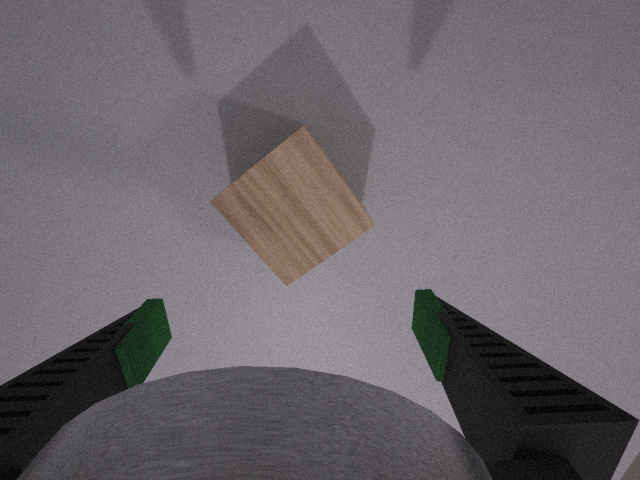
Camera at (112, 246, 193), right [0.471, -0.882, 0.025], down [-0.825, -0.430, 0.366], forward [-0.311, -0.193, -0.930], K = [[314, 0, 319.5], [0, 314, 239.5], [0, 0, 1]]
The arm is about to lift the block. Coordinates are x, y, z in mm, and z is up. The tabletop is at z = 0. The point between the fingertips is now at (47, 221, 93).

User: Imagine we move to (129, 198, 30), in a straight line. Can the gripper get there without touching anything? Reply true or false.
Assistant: false

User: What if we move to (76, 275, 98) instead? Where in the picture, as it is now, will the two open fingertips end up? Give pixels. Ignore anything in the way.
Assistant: (15, 187) and (324, 177)

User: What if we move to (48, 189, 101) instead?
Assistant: (242, 365) and (491, 355)
